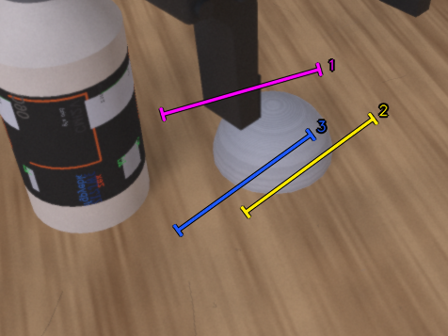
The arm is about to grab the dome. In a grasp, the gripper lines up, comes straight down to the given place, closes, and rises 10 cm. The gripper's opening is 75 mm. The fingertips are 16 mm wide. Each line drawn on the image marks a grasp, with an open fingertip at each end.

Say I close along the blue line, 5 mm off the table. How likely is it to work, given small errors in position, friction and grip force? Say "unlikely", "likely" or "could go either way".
unlikely
